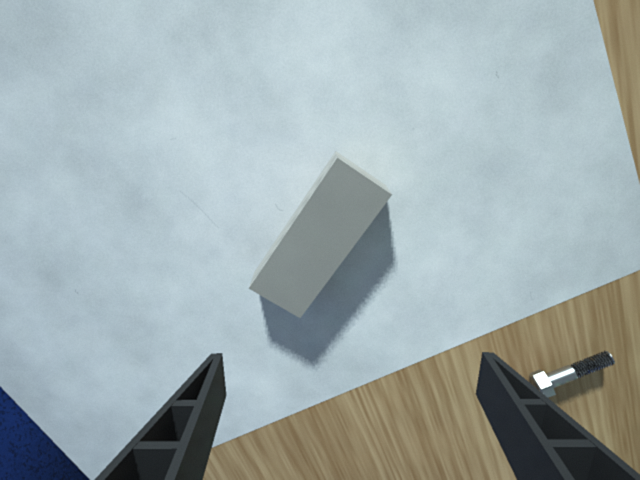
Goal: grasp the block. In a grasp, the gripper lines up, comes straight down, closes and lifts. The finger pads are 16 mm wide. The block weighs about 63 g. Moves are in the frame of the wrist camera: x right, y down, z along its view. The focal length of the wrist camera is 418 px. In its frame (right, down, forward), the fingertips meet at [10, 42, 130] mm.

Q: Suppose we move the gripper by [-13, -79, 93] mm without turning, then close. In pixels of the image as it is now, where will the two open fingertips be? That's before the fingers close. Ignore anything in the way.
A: [240, 170] and [388, 169]

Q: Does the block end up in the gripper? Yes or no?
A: No
